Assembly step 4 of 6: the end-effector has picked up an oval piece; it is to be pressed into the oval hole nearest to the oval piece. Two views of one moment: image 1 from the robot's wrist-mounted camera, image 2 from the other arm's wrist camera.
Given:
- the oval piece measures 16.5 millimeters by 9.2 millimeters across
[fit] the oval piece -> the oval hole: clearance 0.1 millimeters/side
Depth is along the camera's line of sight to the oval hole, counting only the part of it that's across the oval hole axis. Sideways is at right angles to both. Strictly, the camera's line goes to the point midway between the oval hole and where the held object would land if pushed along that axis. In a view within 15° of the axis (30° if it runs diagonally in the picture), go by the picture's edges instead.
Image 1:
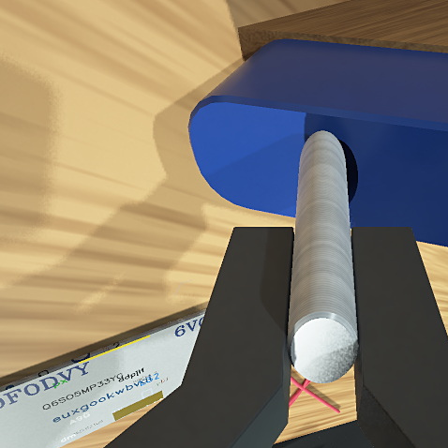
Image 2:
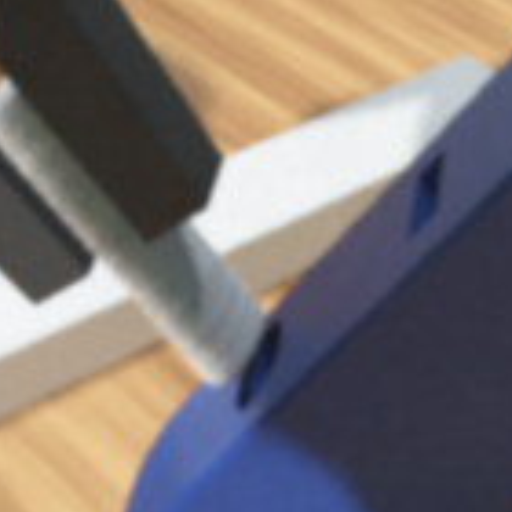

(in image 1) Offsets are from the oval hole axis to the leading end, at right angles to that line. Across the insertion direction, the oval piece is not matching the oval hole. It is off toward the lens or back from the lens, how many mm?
Toward the lens, 2 mm.
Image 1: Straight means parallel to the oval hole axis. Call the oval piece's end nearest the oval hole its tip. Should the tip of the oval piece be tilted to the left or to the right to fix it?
The tip should be tilted to the right.
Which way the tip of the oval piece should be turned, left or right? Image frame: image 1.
It should be turned to the right.
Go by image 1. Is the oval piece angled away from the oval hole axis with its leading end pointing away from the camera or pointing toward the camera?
away
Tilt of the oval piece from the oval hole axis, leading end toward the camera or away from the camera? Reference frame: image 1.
away
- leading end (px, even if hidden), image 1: (322, 168)
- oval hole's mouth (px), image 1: (336, 175)
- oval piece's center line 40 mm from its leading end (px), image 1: (322, 335)
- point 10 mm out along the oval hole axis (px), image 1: (321, 204)
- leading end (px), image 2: (236, 346)
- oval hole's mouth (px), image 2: (259, 365)
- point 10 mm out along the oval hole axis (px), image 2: (196, 322)
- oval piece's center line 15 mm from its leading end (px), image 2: (165, 262)
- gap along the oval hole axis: 3 mm
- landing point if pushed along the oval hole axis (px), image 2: (254, 358)
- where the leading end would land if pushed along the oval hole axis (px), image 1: (326, 160)
